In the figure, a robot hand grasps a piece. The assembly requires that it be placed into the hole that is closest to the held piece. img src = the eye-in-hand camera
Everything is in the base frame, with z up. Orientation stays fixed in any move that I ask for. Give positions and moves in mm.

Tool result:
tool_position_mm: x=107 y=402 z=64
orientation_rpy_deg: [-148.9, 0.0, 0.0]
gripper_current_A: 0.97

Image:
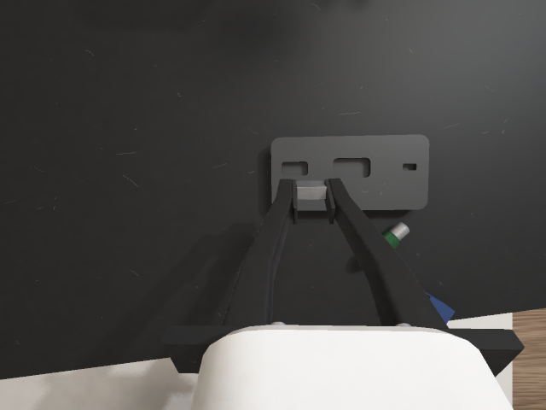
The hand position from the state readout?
x=107 y=402 z=64
